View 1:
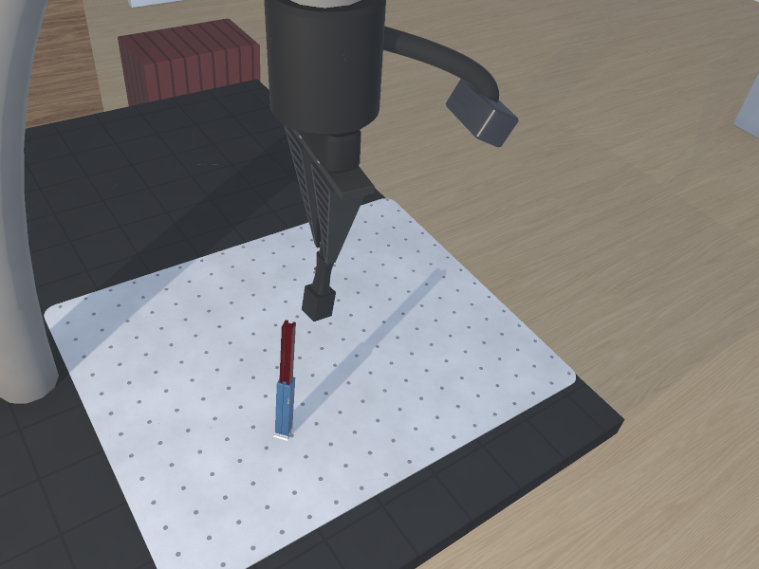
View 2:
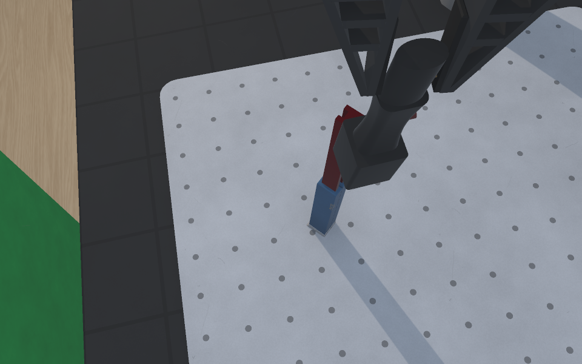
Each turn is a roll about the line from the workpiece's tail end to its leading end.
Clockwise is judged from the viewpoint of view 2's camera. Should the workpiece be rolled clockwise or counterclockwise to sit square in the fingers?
Clockwise
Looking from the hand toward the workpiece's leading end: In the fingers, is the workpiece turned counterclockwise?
Yes
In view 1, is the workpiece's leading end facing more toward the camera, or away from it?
Away
